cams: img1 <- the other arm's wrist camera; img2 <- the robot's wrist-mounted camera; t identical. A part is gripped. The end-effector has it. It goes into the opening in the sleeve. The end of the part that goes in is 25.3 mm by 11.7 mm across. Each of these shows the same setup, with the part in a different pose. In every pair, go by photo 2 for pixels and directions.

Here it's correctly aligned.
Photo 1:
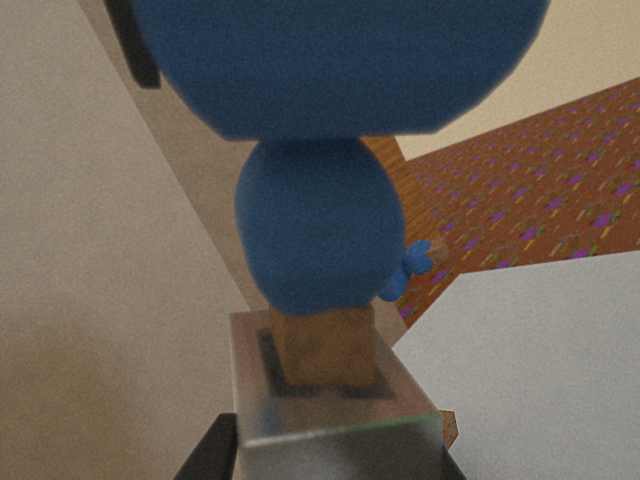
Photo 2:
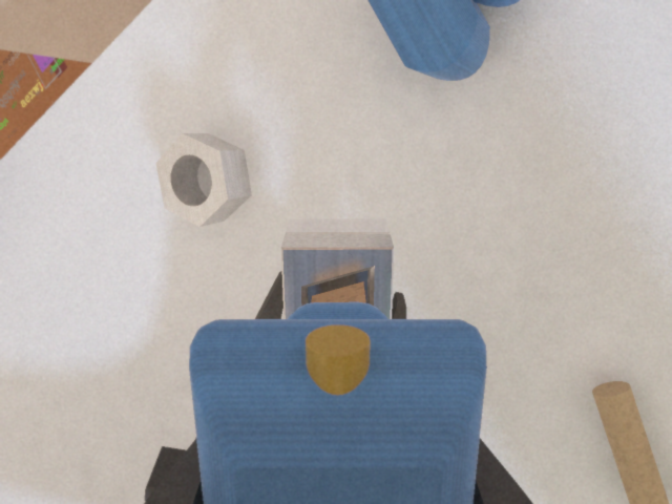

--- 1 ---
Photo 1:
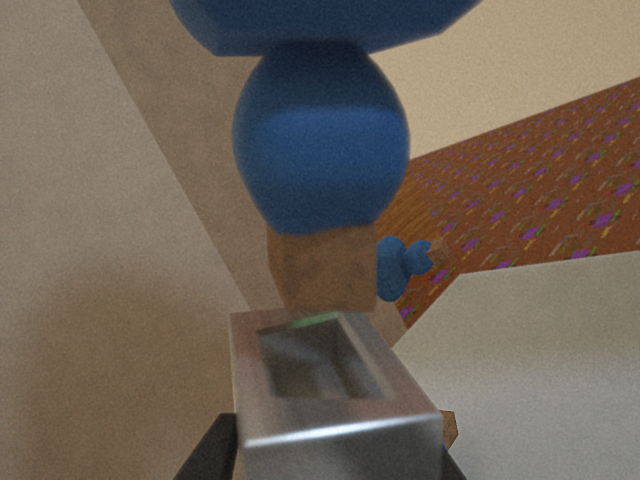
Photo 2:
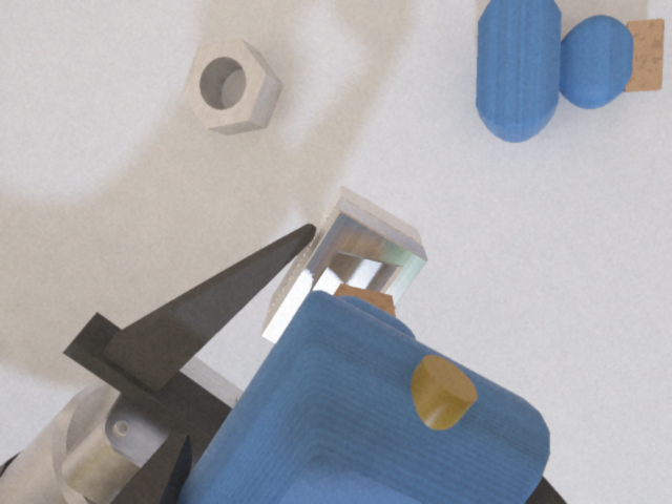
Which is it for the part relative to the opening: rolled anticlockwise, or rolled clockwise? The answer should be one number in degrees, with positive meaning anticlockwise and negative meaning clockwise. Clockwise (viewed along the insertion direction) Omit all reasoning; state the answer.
0.0

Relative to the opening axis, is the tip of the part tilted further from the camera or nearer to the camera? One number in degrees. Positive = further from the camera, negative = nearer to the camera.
-0.1
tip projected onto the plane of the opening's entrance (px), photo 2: (342, 300)

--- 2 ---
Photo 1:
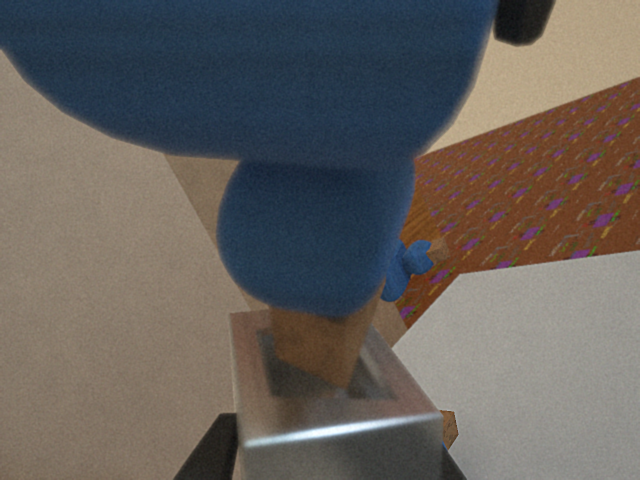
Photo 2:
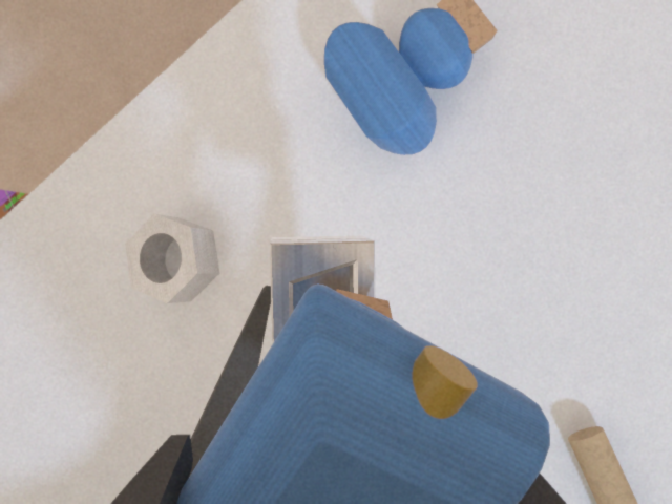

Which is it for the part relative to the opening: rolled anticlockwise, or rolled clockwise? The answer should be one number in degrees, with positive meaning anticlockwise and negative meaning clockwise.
-30.8

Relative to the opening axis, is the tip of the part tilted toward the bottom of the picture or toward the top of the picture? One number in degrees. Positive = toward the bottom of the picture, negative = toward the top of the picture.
-14.9
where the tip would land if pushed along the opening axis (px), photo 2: (336, 325)

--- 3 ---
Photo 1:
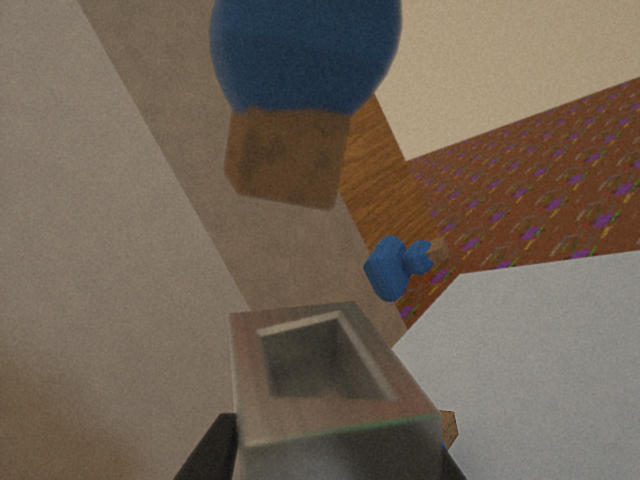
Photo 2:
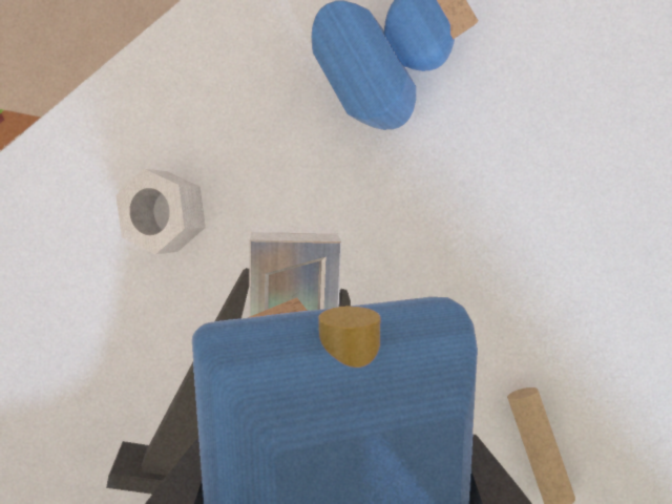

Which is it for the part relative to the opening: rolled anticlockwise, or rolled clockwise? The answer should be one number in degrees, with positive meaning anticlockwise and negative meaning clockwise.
+3.0

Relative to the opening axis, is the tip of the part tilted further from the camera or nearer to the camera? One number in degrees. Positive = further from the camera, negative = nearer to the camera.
-0.6
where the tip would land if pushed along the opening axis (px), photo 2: (273, 312)
